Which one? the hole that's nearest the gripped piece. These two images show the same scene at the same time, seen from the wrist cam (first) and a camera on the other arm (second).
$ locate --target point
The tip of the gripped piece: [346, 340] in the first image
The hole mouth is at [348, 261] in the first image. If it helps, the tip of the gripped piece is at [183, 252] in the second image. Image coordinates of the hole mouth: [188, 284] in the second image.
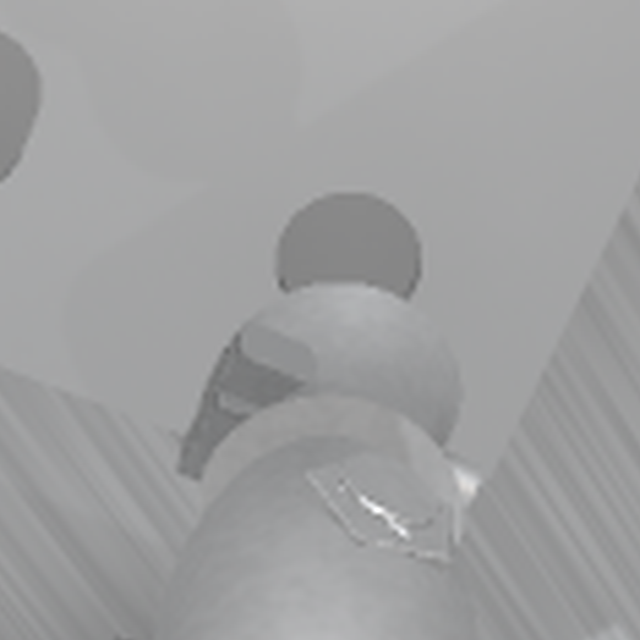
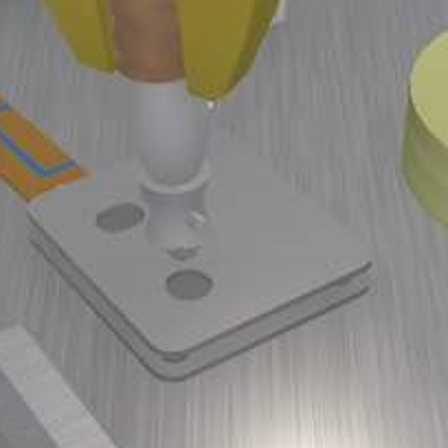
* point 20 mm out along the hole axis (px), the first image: [358, 409]
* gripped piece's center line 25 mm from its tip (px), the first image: [322, 592]
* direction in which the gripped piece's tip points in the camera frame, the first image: [0.00, -0.39, 0.92]
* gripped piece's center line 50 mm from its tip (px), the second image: [156, 11]
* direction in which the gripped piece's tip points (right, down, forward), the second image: [0.11, 0.78, 0.62]
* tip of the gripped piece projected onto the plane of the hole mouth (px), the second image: [183, 288]
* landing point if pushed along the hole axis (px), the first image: [342, 282]

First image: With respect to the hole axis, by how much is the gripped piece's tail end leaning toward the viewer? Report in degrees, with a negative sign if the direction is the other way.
-3

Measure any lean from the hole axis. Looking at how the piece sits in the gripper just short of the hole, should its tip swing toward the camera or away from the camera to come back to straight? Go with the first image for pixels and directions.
Its tip should swing 3° away from the camera.

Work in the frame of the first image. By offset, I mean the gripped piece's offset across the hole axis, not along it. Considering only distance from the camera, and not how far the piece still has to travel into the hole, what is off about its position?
It is too far from the camera

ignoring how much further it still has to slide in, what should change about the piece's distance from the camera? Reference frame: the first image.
make it closer

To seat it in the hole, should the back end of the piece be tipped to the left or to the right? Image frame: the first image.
right

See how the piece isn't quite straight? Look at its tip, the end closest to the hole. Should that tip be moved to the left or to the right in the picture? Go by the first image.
Left
